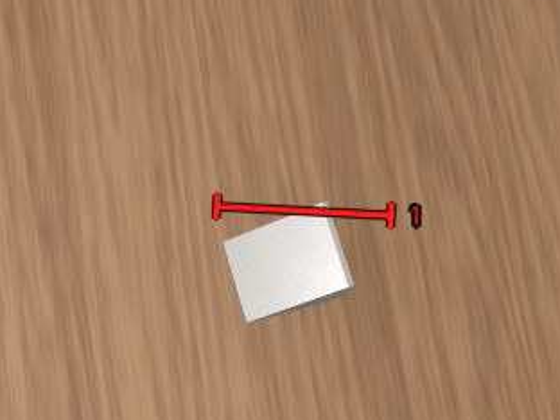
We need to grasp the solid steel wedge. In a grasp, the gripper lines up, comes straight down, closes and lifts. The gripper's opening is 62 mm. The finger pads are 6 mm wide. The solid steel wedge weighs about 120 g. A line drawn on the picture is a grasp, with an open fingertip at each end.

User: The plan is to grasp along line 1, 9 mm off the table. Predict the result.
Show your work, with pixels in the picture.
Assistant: Open fingertips: (216, 206) and (390, 215)
Way in: clear.
The fingers overlap it by 14 mm from their tips.
They meet a corner or a slope.
That's too steep for friction to hold.
Answer: It slips out as the fingers close.
